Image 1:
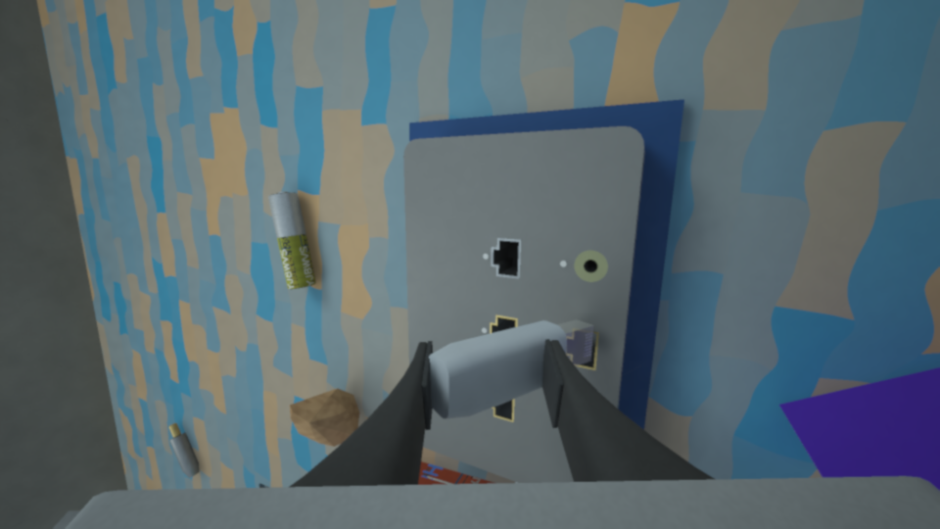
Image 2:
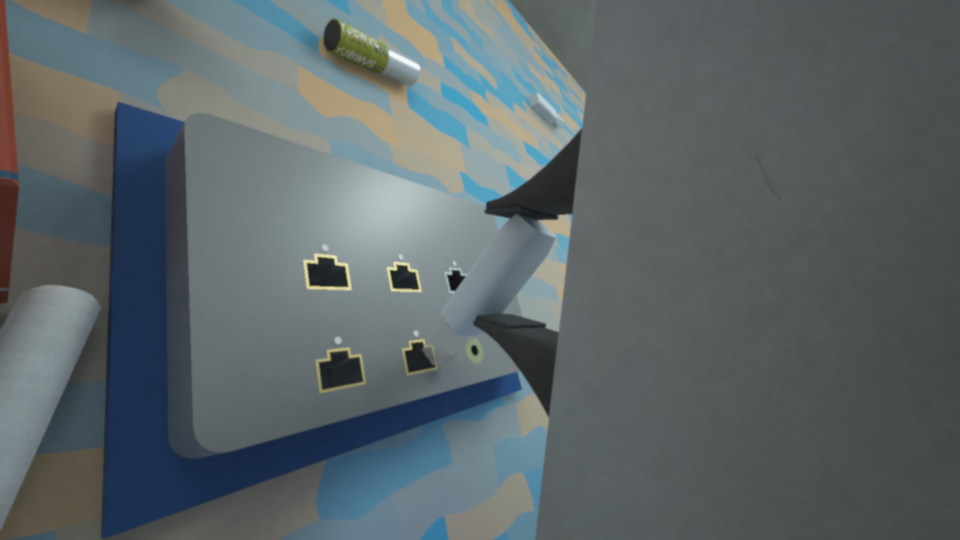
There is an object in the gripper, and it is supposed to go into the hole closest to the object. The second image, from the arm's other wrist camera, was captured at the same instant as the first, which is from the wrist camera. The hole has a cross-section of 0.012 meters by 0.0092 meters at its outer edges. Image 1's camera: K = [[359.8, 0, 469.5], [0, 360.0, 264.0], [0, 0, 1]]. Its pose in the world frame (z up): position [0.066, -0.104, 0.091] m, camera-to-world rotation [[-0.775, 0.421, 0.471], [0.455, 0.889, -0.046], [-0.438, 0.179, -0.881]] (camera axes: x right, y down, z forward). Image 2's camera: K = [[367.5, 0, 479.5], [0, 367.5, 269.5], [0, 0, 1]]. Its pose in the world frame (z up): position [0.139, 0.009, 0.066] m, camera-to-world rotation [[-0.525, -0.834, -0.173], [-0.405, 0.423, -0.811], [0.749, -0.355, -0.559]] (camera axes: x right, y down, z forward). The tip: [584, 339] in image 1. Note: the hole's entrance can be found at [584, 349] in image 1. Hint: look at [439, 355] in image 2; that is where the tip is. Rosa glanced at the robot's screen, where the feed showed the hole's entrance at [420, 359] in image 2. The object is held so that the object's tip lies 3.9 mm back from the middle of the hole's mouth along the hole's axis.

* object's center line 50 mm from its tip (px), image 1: [450, 382]
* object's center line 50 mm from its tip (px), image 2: [530, 234]
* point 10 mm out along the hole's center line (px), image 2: [441, 352]
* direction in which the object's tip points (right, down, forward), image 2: [-0.55, 0.76, 0.34]
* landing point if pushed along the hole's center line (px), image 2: [431, 358]
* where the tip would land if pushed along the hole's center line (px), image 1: [586, 335]
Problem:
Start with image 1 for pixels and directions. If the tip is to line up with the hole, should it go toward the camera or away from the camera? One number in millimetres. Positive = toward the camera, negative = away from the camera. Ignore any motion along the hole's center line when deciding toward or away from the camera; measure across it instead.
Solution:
-4.8
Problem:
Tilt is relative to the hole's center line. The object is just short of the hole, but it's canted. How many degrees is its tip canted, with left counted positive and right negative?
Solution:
-28°
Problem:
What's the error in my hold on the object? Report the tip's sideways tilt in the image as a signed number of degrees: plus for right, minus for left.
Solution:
28°
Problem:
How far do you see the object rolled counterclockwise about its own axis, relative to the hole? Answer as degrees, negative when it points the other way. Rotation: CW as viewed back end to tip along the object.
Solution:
1
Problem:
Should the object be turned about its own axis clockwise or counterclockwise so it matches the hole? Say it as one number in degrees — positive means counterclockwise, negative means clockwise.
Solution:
-1
